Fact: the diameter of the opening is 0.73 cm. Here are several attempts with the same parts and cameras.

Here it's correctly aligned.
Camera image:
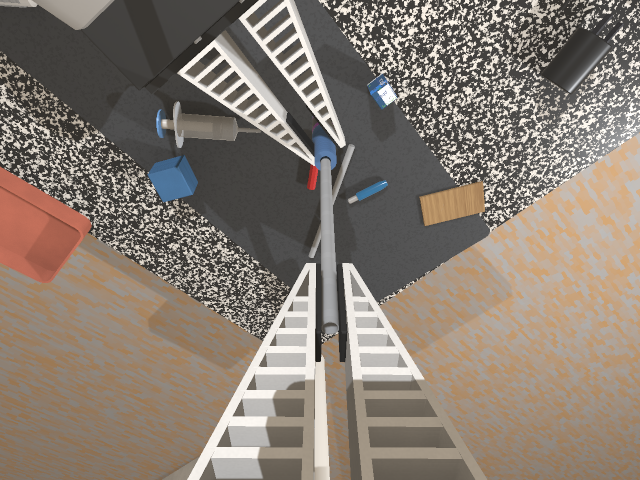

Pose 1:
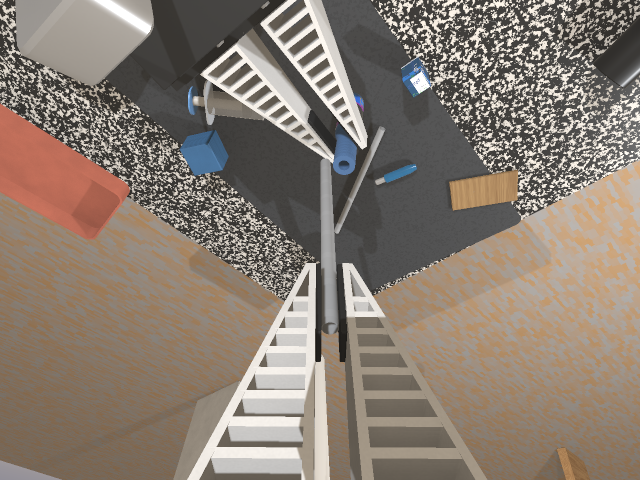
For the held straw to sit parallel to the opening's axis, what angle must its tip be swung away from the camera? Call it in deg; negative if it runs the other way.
-9
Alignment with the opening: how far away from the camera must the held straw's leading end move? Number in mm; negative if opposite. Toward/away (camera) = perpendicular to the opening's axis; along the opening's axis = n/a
+1.4
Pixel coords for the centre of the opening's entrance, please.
[343, 165]
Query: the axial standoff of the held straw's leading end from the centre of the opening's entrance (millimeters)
2.8

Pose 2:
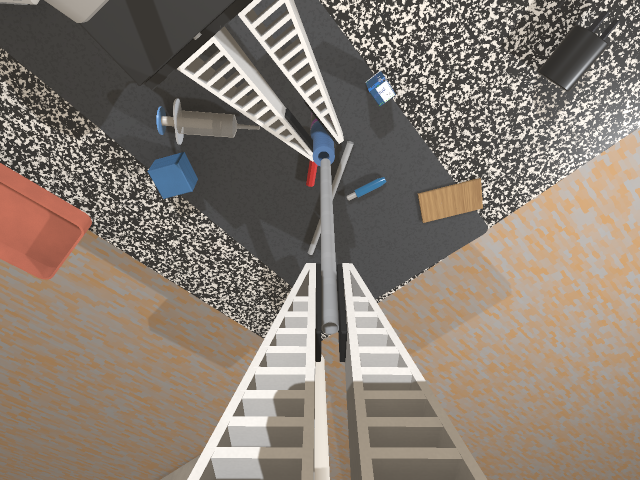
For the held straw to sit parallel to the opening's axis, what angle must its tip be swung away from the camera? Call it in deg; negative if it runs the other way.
0
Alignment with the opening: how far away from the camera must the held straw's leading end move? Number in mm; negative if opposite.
-1.4
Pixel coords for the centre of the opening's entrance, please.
[323, 156]
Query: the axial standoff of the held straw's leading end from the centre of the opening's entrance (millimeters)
6.9

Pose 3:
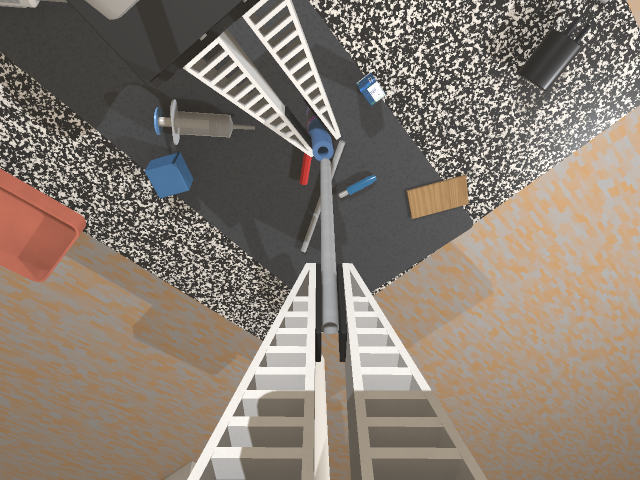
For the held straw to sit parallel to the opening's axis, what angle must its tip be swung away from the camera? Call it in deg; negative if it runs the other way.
0
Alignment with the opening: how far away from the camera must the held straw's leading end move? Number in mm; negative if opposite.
+1.1
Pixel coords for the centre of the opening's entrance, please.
[323, 151]
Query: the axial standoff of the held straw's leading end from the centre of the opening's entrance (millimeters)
22.1

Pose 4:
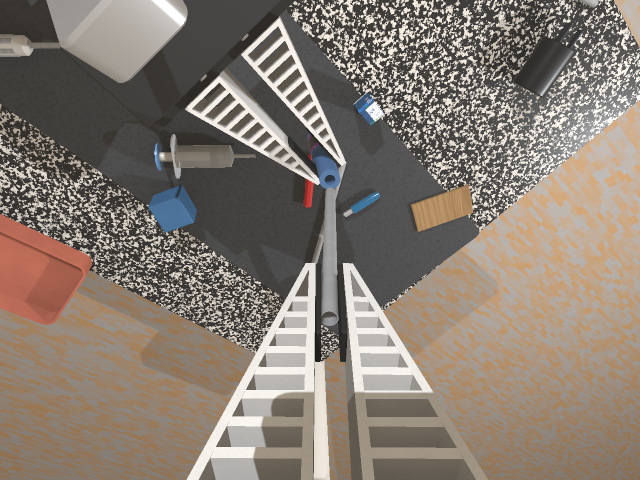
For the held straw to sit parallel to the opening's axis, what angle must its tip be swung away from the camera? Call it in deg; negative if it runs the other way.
-9
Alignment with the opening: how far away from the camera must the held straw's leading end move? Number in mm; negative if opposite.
-2.9
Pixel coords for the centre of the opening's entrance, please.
[329, 179]
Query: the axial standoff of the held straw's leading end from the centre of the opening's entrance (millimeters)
12.1

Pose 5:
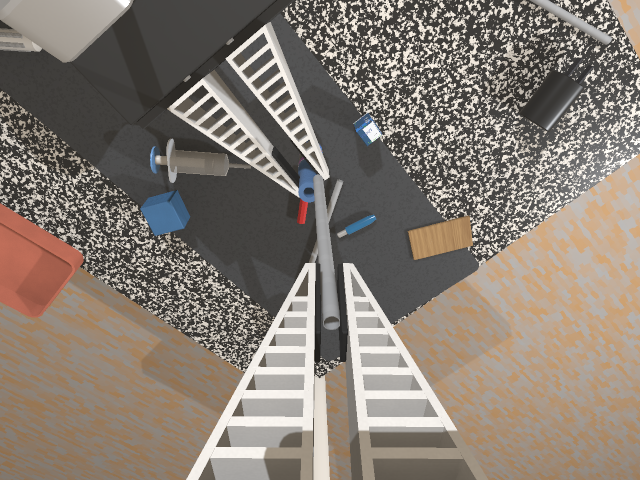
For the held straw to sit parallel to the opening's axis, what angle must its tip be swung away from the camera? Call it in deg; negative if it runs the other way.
0
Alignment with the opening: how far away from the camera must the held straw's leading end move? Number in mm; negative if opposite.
+9.7
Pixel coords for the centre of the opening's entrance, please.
[309, 192]
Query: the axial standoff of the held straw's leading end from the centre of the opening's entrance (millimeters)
1.0

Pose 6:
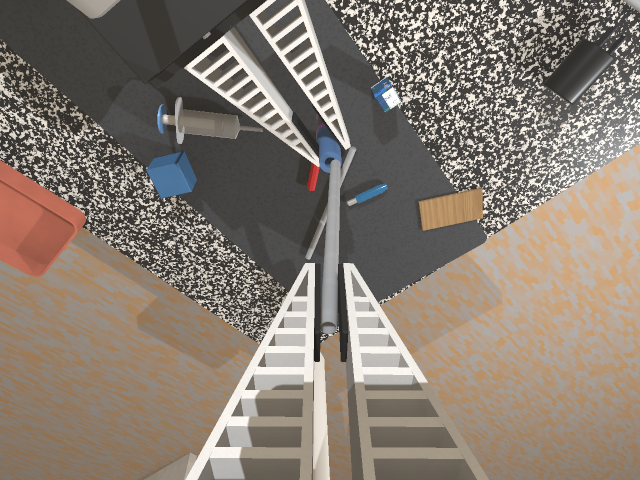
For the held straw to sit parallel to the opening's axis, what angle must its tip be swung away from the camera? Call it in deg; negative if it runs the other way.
0
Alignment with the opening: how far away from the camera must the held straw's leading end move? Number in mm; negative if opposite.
-1.1
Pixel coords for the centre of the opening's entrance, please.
[330, 162]
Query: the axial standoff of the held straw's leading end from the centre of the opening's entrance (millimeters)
0.6

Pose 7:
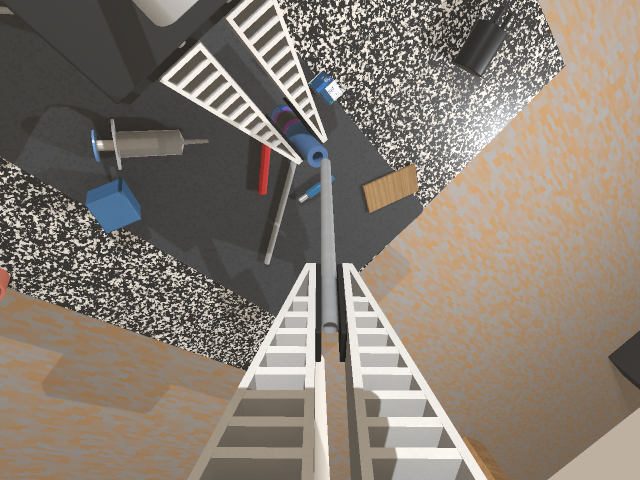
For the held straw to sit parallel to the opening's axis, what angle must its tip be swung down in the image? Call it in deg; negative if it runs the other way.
+1
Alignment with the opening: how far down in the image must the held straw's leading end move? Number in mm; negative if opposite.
-1.2
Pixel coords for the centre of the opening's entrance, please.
[317, 157]
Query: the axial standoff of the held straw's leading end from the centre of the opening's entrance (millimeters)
8.0
